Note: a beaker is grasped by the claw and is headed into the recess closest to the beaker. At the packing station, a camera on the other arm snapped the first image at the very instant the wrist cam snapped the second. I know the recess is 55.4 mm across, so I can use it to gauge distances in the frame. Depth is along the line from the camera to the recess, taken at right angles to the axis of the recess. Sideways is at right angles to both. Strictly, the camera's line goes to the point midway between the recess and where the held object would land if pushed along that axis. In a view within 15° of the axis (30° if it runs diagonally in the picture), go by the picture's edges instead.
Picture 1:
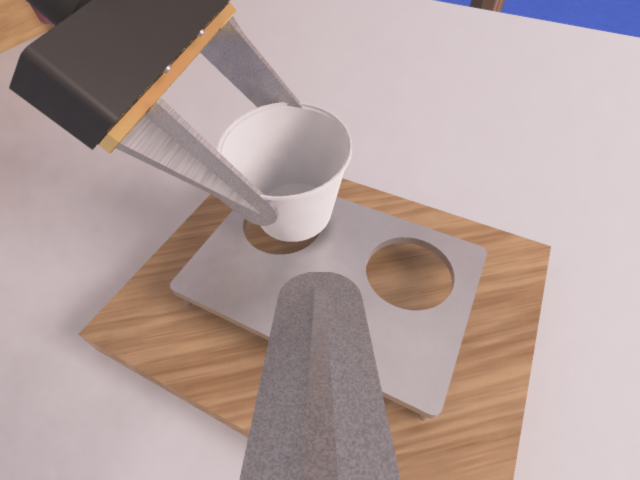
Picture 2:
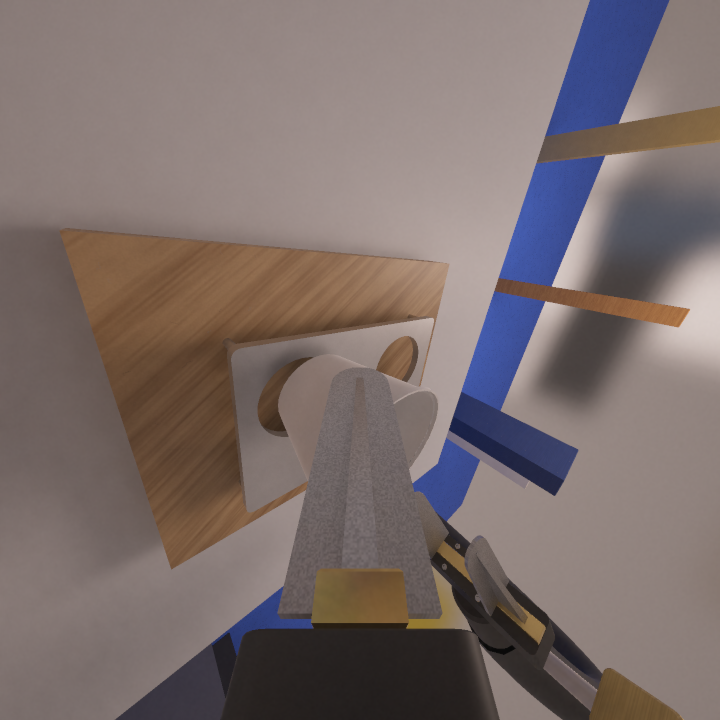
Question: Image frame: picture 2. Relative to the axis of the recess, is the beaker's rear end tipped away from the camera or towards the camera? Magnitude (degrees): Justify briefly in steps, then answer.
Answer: If it were straight, the beaker would be seen about 45° from end-on
It's seen about 50° from end-on
Its rear end leans 50 - 45 = 5° away from the camera, so its leading end points towards the camera
Final answer: away, 5 degrees
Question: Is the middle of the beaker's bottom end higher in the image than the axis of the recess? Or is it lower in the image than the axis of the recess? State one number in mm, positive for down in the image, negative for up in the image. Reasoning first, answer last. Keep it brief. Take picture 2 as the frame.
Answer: Leading end at (317, 391), recess at (301, 398)
Gap along the axis ≈ 8.2 mm
Pushed straight in, it lands at (310, 385)
Its miss has a component of 15.0 px up in the image
Scale that way ≈ 1.64 px/mm
Offset = 15.0 / 1.64 = 9.1 mm
Final answer: -9.1
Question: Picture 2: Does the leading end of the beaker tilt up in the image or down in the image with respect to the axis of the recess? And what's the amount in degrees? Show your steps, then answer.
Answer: Leading end at (317, 391)
10 mm back along its center line: (327, 400)
If it were straight, that would be at (326, 399)
The difference has a component of 0.8 px down in the image
At about 1.75 px/mm, that's 0.8 / 1.75 = 0.5 mm
Its rear end leans asin(0.5 / 10) = 3° that way, so its leading end points up in the image
Final answer: up, 3 degrees
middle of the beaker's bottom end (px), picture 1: (294, 210)
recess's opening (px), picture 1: (282, 222)
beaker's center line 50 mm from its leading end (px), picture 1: (286, 158)
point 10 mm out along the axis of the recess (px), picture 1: (281, 213)
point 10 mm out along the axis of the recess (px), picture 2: (310, 406)
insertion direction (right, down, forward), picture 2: [-0.66, -0.37, 0.65]
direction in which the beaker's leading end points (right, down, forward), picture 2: [-0.65, -0.45, 0.61]
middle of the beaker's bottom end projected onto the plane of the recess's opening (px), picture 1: (295, 218)
